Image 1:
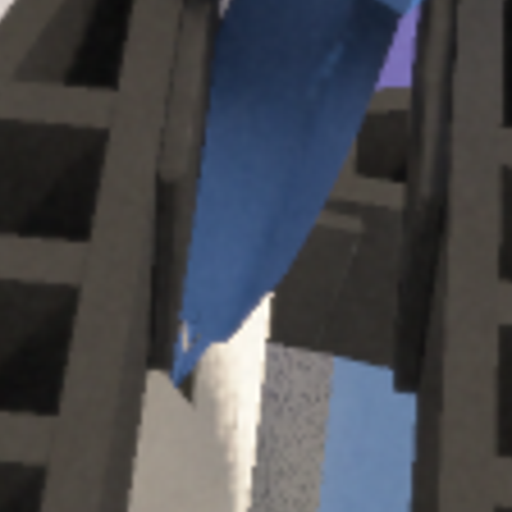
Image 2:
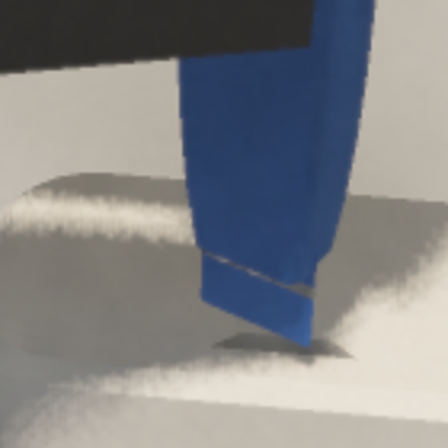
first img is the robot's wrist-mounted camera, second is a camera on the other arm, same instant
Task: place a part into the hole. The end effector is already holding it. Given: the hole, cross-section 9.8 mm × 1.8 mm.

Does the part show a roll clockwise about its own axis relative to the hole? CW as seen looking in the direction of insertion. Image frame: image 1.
Yes

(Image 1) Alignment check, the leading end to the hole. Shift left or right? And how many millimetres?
1.0 mm left

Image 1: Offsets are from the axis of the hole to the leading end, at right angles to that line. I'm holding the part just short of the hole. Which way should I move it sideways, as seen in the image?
Left.

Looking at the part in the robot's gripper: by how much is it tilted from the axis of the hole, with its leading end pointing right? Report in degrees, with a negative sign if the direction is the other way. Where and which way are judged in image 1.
-5.0

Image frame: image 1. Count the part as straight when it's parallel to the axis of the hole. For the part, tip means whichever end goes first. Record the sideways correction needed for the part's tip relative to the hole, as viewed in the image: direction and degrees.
Right, 5.0°

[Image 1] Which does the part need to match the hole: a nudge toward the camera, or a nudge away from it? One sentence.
It needs a nudge away from the camera.

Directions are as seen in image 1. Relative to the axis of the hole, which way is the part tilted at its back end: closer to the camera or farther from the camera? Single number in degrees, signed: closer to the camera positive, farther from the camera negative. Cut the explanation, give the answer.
1.1
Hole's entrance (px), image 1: [187, 337]
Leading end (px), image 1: [202, 339]
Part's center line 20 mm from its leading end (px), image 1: [271, 140]
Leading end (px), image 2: [259, 319]
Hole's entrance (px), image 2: [285, 344]
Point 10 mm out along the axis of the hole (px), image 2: [296, 218]
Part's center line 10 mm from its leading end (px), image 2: [266, 197]
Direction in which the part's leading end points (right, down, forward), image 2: [-0.05, 0.82, 0.58]
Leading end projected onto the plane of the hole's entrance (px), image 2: [257, 350]
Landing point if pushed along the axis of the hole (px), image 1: [198, 363]

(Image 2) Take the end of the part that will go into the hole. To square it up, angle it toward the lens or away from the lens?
Toward the lens
